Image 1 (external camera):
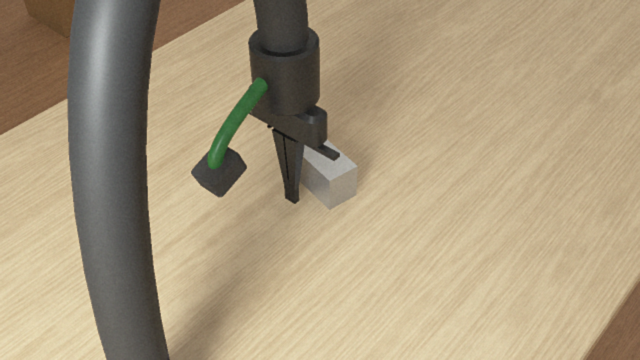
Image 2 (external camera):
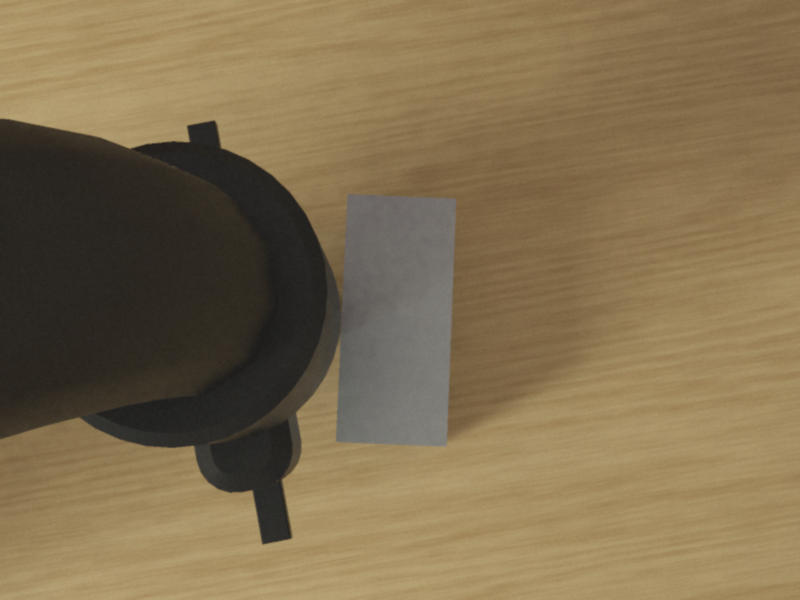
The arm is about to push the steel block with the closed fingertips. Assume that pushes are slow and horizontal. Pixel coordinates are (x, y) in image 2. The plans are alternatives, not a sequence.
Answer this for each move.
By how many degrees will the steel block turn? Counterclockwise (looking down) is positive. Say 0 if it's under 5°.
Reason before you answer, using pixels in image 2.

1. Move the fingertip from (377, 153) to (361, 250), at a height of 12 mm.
Center of mass: (396, 324)
Looking along the push, its line passes 17 mm right of the center of mass.
Pushing on the right turns it counterclockwise.
Answer: 13

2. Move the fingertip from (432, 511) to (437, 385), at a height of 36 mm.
Center of mass: (396, 324)
Looking along the push, its line passes 15 mm right of the center of mass.
Pushing on the right turns it counterclockwise.
Answer: 14

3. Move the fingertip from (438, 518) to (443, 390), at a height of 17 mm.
Center of mass: (396, 324)
Looking along the push, its line passes 18 mm right of the center of mass.
Pushing on the right turns it counterclockwise.
Answer: 15
